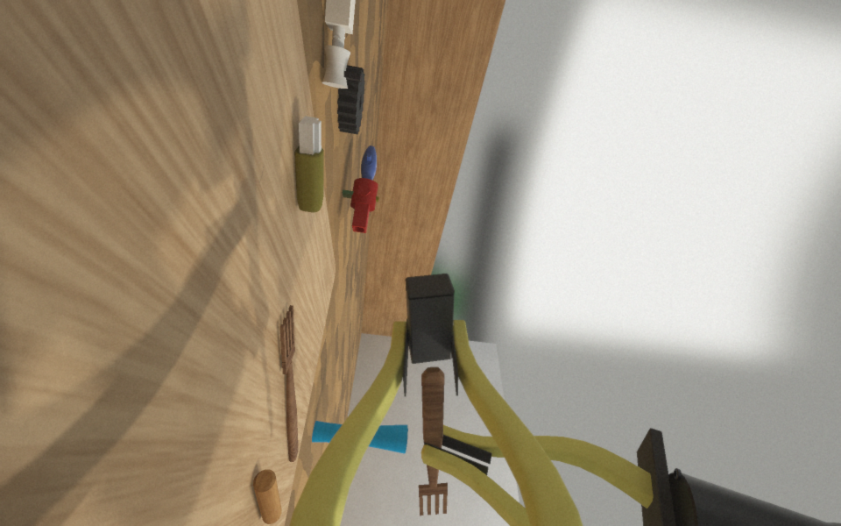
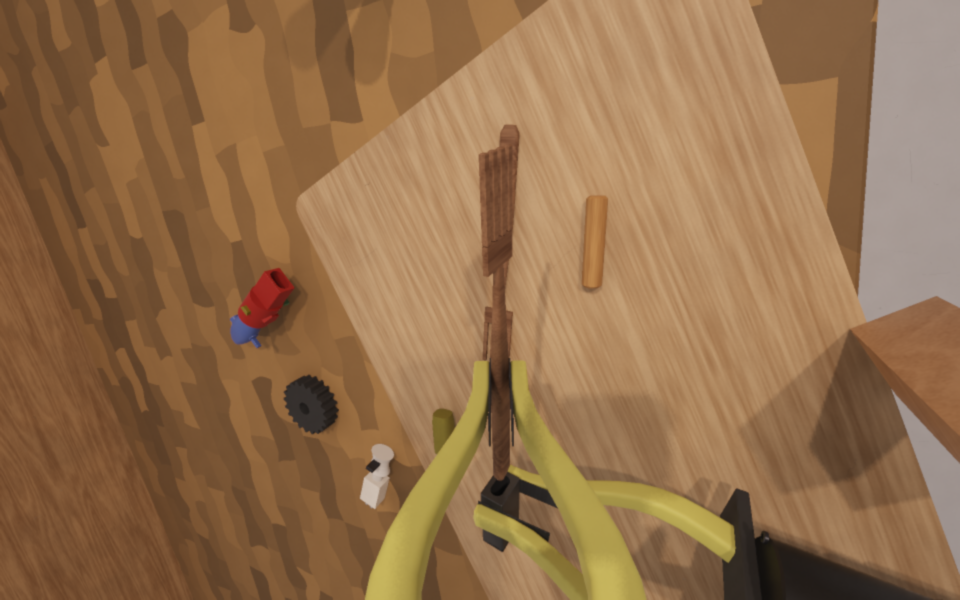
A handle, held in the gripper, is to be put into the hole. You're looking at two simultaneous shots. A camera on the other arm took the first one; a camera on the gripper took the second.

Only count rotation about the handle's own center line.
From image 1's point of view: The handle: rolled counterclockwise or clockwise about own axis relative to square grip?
Counterclockwise
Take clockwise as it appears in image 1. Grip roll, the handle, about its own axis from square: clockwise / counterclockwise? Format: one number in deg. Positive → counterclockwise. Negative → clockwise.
27
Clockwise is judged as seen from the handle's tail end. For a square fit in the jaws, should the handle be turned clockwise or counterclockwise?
Counterclockwise
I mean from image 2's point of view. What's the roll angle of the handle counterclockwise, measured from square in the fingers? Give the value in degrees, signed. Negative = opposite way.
-27
